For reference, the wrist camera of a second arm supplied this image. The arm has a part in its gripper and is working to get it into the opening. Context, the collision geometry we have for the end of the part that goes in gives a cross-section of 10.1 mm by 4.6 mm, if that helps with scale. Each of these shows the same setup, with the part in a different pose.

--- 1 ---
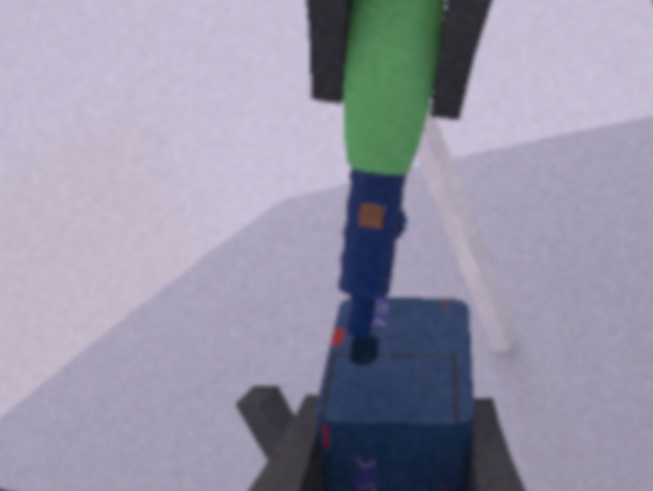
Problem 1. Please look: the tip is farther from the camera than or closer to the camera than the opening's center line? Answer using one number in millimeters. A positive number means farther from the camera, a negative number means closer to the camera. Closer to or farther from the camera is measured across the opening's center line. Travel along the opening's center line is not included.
-2.7

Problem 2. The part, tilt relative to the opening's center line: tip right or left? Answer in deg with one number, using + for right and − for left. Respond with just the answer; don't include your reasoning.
-8

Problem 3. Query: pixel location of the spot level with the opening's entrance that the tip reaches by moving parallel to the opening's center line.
(361,357)

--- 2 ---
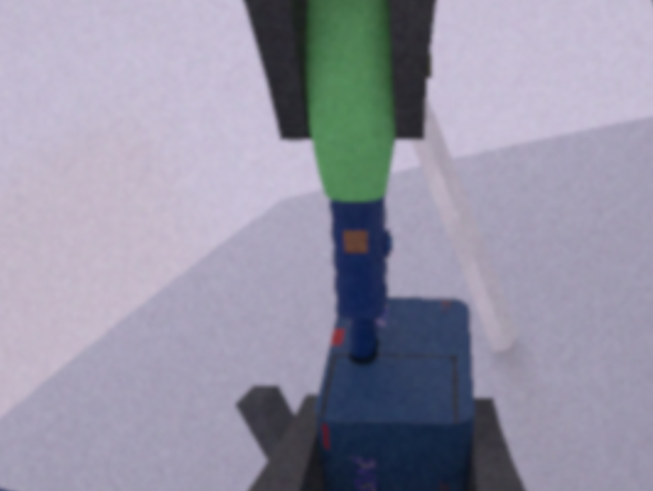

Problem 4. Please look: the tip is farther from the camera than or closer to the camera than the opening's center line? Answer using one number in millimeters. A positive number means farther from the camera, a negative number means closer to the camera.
0.0

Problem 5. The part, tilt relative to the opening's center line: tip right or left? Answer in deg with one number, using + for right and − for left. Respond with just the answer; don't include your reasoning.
0

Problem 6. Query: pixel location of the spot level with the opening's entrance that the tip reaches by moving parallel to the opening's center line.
(364,349)

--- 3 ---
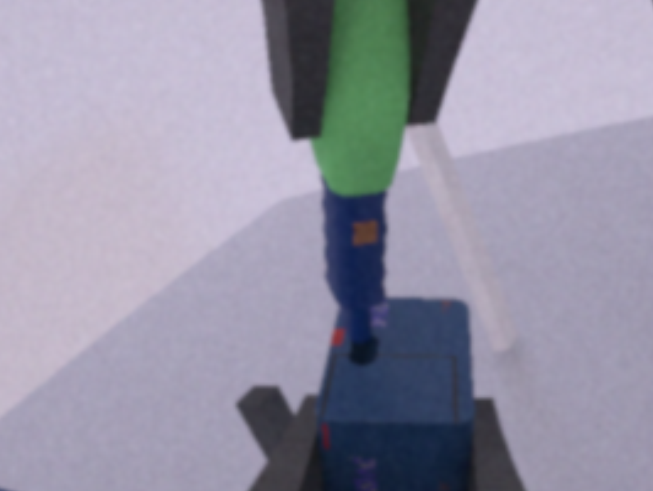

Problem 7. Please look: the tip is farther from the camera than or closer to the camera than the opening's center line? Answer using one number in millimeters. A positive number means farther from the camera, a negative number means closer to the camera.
0.2

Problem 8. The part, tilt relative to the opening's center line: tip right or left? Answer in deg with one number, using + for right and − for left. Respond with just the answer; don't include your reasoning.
-1

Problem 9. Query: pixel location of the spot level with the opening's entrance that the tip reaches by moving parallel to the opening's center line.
(356,349)

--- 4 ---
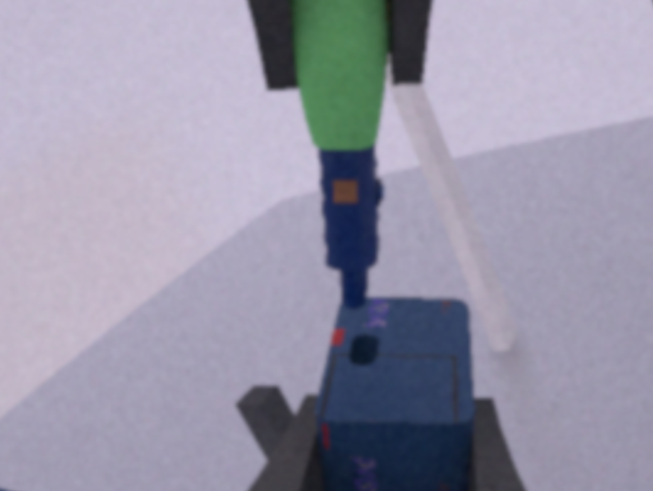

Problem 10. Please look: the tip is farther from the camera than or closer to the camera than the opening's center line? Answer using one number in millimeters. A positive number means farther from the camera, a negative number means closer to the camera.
1.7

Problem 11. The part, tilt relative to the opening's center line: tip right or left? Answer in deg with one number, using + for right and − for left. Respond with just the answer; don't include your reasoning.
0

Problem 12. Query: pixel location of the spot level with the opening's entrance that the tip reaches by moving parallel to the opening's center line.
(357,344)

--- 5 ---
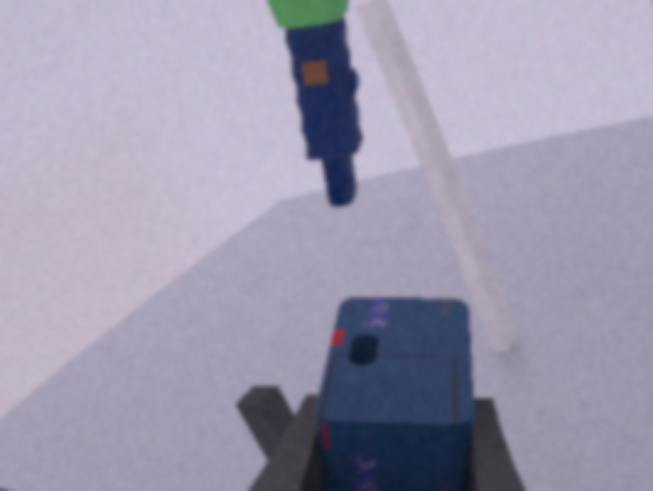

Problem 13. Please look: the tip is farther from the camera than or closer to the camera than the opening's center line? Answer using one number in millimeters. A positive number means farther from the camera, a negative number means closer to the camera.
5.4

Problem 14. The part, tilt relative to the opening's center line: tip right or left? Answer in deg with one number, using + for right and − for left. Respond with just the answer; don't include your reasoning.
6

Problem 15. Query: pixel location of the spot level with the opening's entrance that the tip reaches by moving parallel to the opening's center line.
(349,335)
